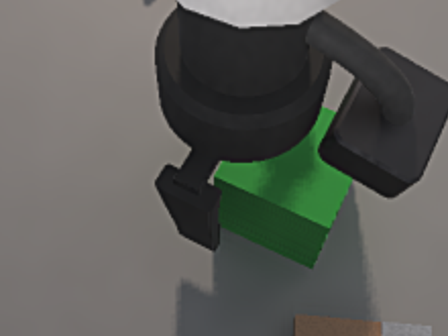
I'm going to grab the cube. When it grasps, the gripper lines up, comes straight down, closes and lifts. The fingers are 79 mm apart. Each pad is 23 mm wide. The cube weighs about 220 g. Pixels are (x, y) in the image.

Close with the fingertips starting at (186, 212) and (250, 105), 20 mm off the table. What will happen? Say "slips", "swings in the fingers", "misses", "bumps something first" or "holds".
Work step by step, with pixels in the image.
Way in: clear.
The fingers overlap it by 43 mm from their tips.
They meet a corner or a slope.
That's too steep for friction to hold.
Answer: slips
